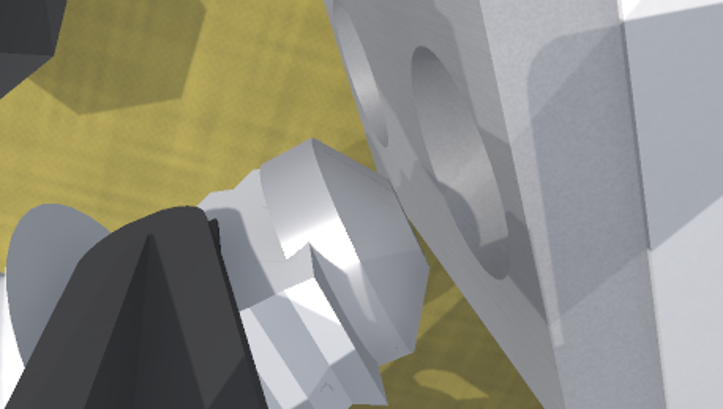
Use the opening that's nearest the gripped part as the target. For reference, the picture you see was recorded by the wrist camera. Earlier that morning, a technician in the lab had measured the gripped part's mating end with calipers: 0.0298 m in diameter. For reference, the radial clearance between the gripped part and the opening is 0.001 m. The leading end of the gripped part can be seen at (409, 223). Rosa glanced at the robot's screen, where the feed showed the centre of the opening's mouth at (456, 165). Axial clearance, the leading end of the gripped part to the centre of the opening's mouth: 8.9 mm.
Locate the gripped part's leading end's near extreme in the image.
(409, 225)

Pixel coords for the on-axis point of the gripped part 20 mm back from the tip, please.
(266, 289)

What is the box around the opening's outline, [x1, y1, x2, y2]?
[411, 46, 510, 279]

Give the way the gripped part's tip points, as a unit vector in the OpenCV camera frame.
[0.86, -0.41, -0.31]

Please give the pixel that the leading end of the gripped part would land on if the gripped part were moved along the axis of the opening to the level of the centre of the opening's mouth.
(479, 196)

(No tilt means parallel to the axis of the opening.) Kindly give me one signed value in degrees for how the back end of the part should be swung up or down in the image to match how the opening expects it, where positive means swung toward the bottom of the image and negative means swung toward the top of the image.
-5°

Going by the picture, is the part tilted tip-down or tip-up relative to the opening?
tip-up

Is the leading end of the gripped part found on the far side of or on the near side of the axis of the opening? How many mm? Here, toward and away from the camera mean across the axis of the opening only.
near side, 6 mm

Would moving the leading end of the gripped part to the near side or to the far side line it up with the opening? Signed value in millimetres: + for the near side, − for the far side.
-6

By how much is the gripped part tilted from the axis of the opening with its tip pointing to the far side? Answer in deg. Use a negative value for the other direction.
-8

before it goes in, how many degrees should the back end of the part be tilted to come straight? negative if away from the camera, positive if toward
+8°

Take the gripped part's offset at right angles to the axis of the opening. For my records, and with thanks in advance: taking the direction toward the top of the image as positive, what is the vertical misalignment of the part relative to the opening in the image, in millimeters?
-5 mm
